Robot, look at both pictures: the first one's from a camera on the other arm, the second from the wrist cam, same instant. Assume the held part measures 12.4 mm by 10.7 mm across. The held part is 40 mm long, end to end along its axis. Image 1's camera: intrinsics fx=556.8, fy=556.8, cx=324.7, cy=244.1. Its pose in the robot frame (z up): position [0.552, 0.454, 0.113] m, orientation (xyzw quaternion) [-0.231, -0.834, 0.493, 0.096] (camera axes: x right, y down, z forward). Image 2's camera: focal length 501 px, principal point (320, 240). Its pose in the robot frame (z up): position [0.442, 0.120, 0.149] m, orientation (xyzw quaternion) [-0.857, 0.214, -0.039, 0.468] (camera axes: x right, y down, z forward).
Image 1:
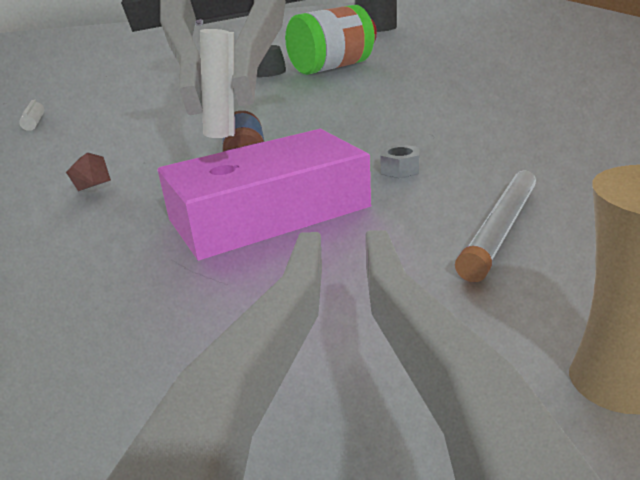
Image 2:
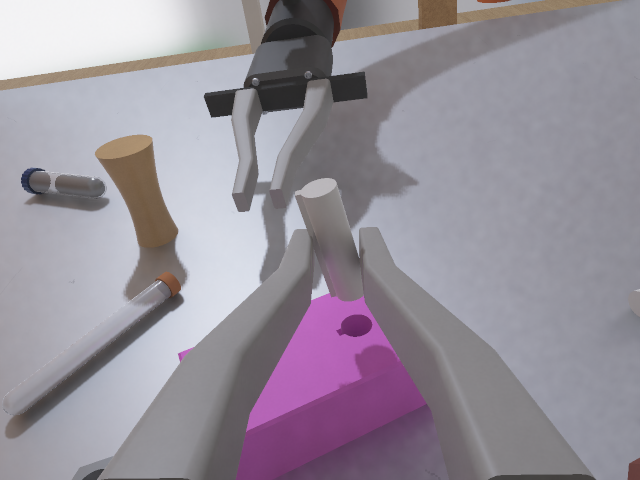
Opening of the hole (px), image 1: (222, 170)
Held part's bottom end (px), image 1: (216, 133)
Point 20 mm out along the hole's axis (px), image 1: (214, 123)
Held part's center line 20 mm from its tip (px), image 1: (215, 84)
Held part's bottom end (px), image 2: (351, 290)
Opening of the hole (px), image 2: (356, 325)
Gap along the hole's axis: 16 mm
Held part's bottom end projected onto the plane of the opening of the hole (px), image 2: (356, 325)
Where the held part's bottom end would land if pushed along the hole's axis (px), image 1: (222, 170)
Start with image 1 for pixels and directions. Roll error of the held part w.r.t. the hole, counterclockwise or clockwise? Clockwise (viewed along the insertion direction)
Clockwise
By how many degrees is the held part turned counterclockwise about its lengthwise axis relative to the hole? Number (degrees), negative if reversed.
-25
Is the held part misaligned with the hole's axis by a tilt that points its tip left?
Yes
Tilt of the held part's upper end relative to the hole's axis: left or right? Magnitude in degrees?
8° right
